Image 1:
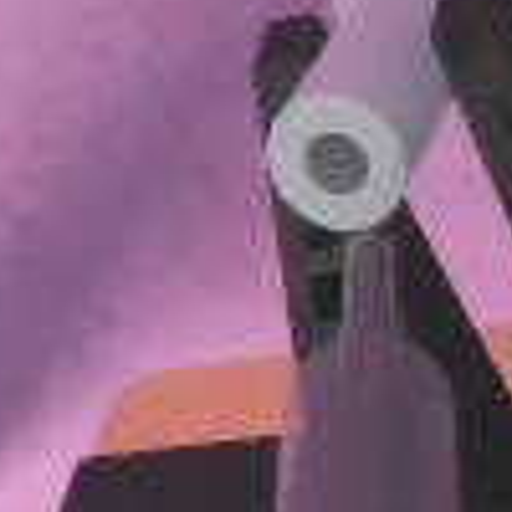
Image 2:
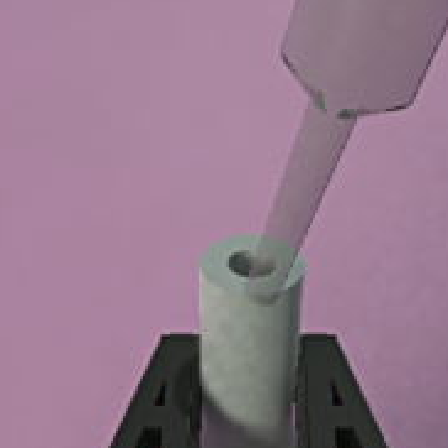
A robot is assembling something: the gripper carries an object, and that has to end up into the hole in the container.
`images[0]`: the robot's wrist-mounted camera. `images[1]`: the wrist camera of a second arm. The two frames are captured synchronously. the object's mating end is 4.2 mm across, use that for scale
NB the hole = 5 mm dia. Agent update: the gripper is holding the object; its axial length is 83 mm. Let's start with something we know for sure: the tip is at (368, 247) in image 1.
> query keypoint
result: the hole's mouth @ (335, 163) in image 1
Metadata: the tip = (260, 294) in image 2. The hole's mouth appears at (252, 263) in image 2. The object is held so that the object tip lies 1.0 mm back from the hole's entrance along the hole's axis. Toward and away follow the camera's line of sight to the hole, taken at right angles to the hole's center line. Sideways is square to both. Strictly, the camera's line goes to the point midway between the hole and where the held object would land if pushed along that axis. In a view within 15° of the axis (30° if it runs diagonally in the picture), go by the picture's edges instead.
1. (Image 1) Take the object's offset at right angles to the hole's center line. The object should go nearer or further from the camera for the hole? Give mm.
Nearer, 4.0 mm.
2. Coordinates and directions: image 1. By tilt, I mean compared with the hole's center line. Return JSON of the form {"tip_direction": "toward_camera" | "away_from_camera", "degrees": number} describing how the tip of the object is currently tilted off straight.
{"tip_direction": "away_from_camera", "degrees": 10}
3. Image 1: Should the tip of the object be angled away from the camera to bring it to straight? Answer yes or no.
no
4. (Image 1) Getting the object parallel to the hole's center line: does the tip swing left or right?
Right
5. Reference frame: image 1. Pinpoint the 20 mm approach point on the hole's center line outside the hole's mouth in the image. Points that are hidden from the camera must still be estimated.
(252, 302)
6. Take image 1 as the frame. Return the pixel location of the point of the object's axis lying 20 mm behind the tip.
(368, 384)
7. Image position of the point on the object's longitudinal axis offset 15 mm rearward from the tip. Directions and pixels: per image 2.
(313, 160)
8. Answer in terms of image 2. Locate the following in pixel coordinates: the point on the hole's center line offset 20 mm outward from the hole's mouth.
(257, 72)
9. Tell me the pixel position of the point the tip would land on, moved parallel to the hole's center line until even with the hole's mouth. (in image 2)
(260, 302)
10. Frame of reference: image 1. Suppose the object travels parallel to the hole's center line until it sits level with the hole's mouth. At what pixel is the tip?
(372, 241)
